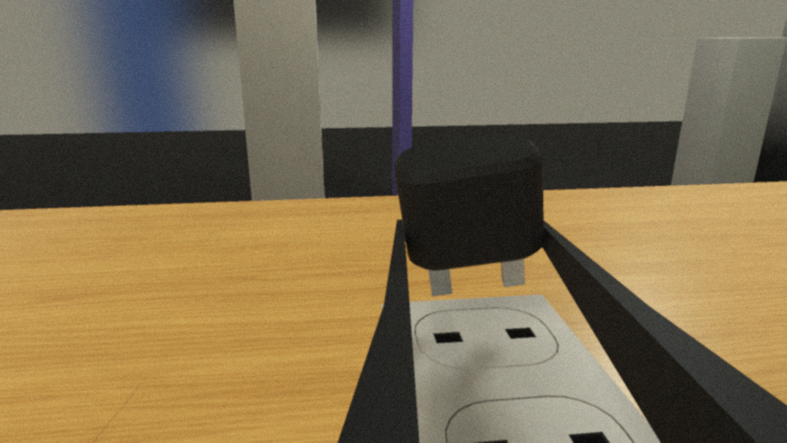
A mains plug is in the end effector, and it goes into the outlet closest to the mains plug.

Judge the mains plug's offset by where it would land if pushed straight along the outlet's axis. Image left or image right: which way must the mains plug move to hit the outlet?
Image right
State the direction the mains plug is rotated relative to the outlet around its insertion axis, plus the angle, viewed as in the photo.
clockwise, 7°
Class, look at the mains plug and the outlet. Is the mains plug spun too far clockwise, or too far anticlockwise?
clockwise
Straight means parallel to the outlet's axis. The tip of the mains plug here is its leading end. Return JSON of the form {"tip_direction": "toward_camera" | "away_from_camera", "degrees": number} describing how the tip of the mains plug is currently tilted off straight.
{"tip_direction": "away_from_camera", "degrees": 10}
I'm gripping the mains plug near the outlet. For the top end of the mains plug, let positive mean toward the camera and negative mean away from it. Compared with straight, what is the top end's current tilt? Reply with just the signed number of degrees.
10
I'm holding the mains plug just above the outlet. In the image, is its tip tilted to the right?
Yes
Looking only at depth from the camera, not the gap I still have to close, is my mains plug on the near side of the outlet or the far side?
It's on the far side.
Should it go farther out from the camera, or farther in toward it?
Farther in toward the camera, 9.1 mm.
